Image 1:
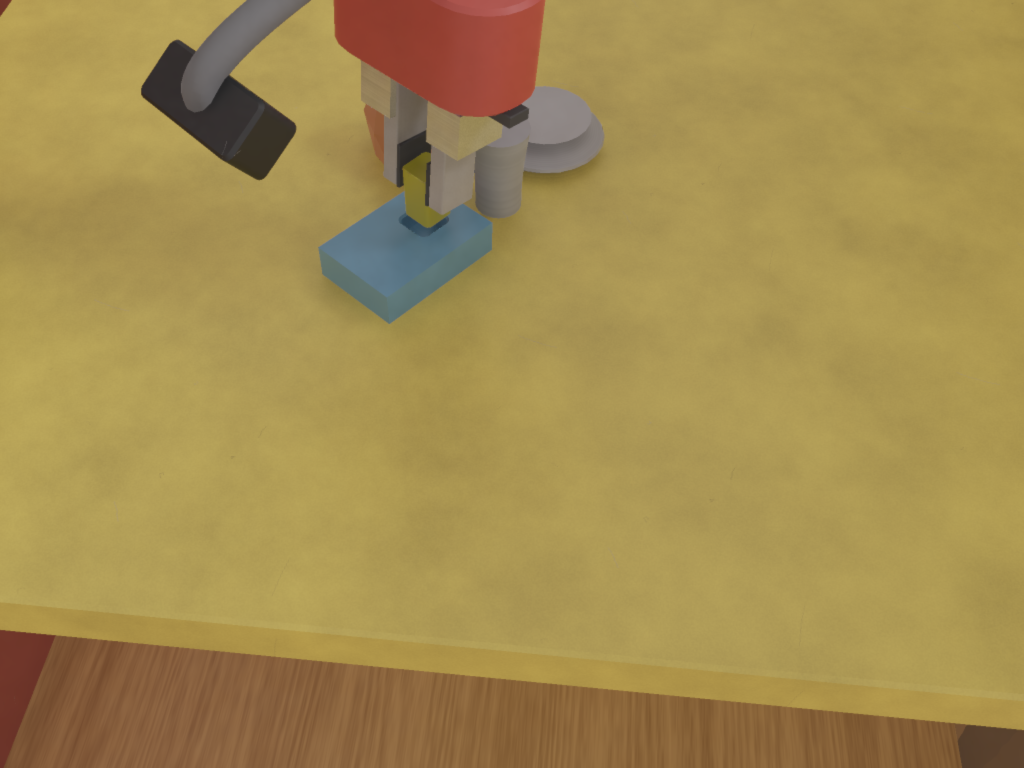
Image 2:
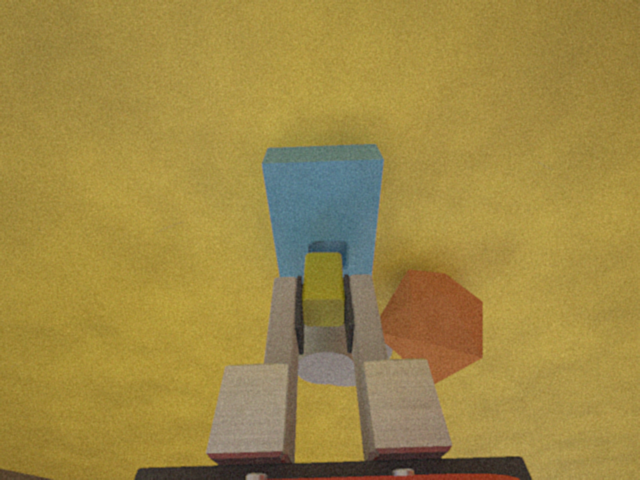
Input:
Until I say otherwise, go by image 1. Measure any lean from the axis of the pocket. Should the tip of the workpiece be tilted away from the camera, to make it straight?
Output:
No
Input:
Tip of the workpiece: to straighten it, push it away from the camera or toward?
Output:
Toward
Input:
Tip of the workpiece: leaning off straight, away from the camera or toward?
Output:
Away
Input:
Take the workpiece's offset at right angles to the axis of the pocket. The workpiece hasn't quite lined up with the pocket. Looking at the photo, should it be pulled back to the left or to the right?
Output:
It should be pulled back to the left.
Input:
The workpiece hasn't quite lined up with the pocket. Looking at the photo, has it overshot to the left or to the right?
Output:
It has overshot to the right.
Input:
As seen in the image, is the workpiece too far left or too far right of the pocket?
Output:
Too far right
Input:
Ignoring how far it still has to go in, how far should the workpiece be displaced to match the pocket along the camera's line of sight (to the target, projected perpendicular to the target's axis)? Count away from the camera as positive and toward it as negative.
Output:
+1.6 mm
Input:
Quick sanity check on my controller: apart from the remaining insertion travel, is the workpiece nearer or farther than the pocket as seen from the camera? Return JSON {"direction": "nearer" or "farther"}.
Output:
{"direction": "nearer"}
